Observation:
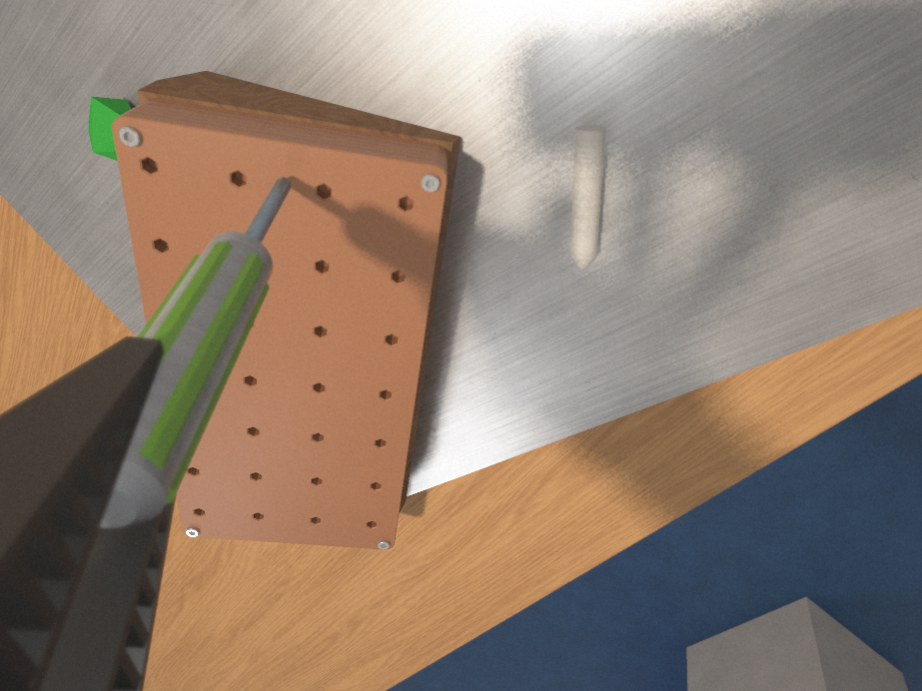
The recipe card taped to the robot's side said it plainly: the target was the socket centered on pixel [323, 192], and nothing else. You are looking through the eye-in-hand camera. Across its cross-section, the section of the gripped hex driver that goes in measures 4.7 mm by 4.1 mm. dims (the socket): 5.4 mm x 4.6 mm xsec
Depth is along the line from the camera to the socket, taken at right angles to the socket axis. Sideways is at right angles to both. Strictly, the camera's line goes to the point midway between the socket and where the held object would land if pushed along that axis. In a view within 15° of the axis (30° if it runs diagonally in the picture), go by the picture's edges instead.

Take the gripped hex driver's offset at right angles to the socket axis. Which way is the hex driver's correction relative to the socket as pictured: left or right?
Right
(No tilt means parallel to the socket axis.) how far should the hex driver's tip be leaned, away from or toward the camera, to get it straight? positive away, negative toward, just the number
+2°
